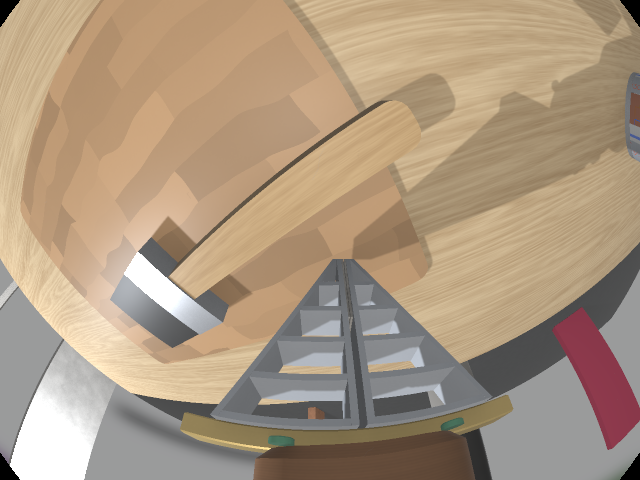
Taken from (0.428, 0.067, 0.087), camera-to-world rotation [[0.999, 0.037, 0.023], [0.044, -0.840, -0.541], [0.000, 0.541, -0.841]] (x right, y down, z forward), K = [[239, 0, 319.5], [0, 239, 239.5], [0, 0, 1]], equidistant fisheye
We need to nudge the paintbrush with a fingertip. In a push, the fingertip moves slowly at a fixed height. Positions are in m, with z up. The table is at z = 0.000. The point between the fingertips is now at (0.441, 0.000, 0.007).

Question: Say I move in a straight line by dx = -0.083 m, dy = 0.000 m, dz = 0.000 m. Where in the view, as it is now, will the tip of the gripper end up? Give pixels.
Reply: (171, 259)

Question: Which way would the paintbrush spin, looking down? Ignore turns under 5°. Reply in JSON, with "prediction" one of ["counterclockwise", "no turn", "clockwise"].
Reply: {"prediction": "counterclockwise"}

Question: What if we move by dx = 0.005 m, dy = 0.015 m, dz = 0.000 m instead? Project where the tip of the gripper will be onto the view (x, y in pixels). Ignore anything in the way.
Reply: (357, 241)

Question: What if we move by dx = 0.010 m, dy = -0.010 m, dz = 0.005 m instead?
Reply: (362, 292)
